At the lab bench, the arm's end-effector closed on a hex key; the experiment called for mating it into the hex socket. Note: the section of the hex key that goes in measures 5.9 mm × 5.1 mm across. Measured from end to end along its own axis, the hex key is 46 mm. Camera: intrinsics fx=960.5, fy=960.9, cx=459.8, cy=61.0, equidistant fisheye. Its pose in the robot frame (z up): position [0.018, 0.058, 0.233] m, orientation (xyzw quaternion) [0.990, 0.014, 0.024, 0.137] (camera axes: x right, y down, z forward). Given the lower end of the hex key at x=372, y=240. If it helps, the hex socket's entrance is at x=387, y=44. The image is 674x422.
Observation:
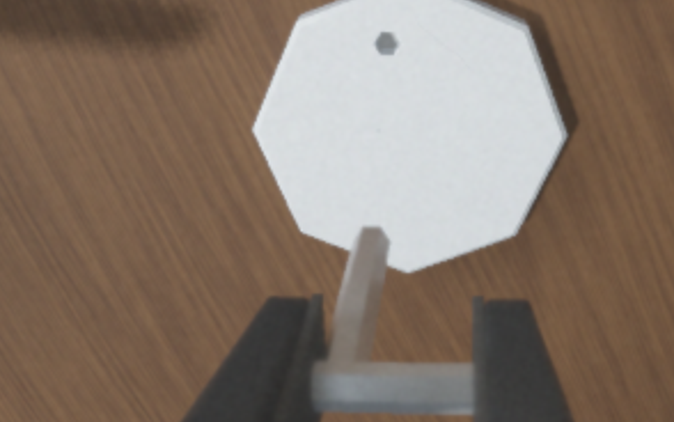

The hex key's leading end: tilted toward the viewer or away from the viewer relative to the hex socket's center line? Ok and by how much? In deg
3° away

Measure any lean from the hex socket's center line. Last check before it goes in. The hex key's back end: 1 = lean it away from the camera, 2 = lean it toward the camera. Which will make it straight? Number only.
1

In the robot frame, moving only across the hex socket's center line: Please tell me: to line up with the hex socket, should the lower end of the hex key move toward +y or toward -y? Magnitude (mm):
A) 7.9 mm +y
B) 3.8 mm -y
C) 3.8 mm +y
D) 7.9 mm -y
A

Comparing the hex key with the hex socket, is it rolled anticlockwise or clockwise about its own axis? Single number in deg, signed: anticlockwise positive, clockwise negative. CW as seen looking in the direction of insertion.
2

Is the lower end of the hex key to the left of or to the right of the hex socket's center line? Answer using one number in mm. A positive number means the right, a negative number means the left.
0.9

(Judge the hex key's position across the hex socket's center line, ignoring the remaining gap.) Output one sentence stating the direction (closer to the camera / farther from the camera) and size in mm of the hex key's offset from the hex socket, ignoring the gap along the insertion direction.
The hex key is 7.8 mm farther from the camera.

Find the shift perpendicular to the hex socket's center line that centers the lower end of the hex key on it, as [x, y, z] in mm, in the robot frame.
[-0.2, 7.9, 0.0]

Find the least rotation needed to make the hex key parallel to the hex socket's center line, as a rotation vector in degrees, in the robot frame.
[3, 3, 0]

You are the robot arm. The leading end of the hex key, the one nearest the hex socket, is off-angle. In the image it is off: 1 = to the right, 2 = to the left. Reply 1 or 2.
1

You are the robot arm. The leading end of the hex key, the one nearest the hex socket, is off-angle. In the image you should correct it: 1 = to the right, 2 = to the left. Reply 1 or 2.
2

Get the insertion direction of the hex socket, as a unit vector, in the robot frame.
[0.00, 0.00, -1.00]
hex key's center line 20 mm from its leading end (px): x=359, y=297
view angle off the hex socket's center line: 15°

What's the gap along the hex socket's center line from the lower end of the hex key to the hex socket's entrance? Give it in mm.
Hard to tell from nearly end-on: probably 76 to 100 mm. A side view would help.
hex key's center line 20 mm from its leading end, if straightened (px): x=366, y=304
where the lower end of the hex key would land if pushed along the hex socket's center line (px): x=387, y=75
